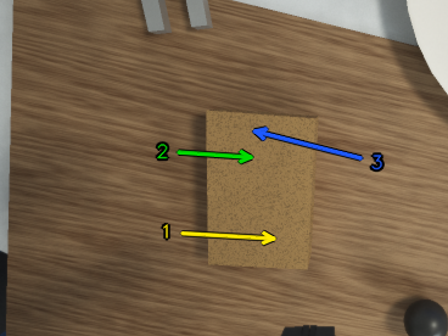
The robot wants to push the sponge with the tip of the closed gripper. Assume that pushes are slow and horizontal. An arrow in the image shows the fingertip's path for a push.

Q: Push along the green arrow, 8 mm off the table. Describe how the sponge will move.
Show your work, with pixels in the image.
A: The push goes from [179, 152] to [250, 157].
In the image, it goes mostly right.
The center of mass is at [264, 188].
The push's line passes above the center of mass.
Pushing right, above the center of mass, turns it clockwise.
Answer: It slides, and turns clockwise by about 20° (seen from above).
